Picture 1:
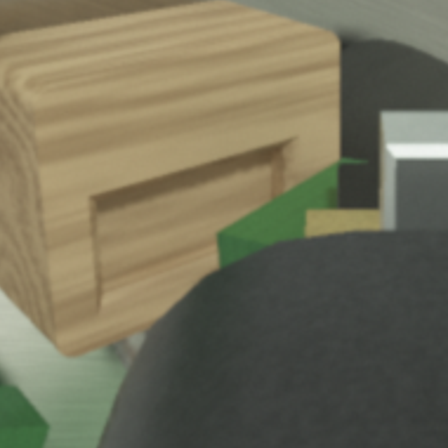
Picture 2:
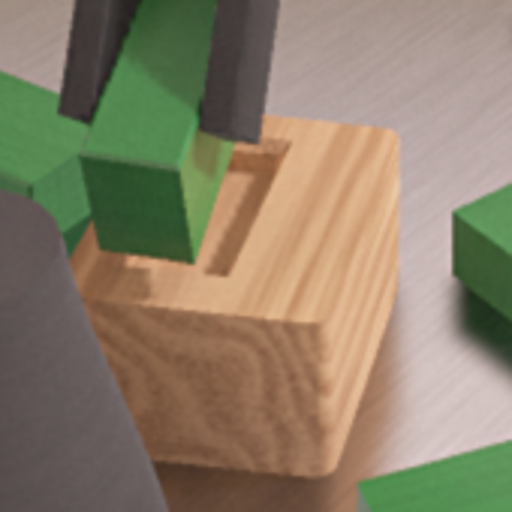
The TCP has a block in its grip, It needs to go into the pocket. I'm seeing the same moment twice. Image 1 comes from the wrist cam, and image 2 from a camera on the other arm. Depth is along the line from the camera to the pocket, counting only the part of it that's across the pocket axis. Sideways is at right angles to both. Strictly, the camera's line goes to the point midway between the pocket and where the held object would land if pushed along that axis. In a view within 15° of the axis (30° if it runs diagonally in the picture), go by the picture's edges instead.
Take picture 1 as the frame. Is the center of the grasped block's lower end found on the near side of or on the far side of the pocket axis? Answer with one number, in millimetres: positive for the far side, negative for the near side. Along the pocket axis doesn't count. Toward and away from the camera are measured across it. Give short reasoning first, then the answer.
Picture 1: leading end at (285, 234), pocket at (205, 220)
Picture 2: leading end at (178, 172), pocket at (203, 199)
Let g be the gap along the axis, d the offset away from picture 1's camera, and s the offset downward in picture 1
s ≈ -4.4 mm
In picture 1 it looks 11.5 mm out along the axis: 0.63 g + 0.77 d + 0.02 s = 11.5
In picture 2 it looks 4.3 mm out along the axis: 0.81 g - 0.29 d + 0.51 s = 4.3
Solving: g = 10.4 mm, d = 6.5 mm
Answer: 6.5
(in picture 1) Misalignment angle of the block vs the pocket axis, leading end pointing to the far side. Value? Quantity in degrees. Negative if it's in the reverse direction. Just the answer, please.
-11
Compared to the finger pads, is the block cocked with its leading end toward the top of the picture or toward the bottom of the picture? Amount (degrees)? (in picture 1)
Can't tell exactly from this view: probably between 11° up and 33° down. A closer look or another angle would help.
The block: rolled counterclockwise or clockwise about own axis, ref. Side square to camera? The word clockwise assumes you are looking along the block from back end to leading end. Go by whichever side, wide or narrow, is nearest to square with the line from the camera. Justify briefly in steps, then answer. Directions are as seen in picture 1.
Across its leading end, its midline runs from (282, 194) to (287, 273)
Square to the camera, that would run from (294, 192) to (275, 277)
So it's rolled about 29° counterclockwise
Answer: counterclockwise
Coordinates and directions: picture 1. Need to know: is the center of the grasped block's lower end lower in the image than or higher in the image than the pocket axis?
higher
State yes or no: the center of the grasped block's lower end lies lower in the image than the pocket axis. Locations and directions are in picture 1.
no
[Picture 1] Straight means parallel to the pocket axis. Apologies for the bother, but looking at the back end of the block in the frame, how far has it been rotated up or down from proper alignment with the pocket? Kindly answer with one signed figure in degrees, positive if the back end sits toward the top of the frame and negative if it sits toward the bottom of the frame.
+15°
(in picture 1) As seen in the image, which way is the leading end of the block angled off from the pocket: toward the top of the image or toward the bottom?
bottom
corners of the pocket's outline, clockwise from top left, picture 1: (102, 205), (290, 149), (291, 232), (109, 299)
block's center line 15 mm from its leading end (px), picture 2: (169, 113)
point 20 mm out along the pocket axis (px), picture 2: (195, 94)
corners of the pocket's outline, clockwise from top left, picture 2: (188, 135), (278, 145), (219, 268), (121, 257)
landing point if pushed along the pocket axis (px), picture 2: (182, 226)
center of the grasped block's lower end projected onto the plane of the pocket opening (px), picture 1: (246, 212)
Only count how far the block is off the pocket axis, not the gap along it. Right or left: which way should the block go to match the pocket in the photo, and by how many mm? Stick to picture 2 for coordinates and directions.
Right, 3.5 mm
